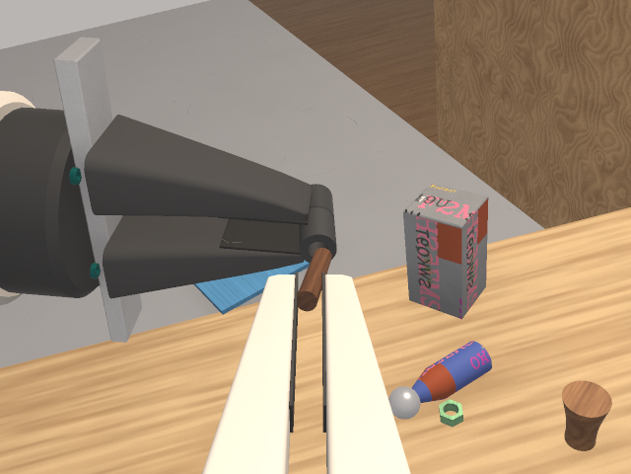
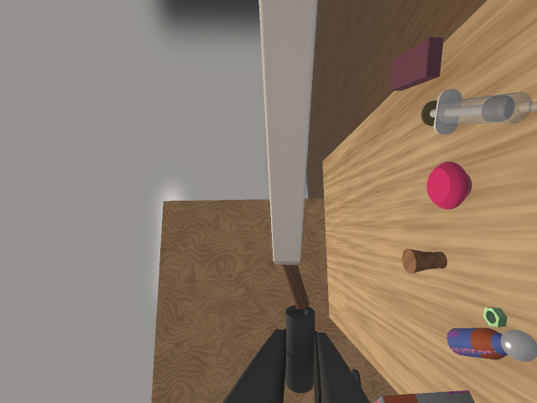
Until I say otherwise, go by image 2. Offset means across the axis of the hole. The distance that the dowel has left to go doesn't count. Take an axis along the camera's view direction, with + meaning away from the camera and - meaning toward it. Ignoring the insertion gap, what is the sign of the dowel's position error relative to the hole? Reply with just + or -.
+
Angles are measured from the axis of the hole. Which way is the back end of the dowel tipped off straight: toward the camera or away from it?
The back end is tipped toward the camera.
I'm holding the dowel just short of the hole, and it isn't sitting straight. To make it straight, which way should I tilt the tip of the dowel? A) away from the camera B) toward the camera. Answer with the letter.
B
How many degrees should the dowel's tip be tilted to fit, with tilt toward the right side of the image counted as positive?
-16°
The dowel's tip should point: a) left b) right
a
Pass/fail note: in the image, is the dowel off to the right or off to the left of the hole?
Off to the right
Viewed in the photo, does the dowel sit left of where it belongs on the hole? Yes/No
No
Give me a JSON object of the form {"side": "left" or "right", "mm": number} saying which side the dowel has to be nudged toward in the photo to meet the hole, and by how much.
{"side": "left", "mm": 0.8}
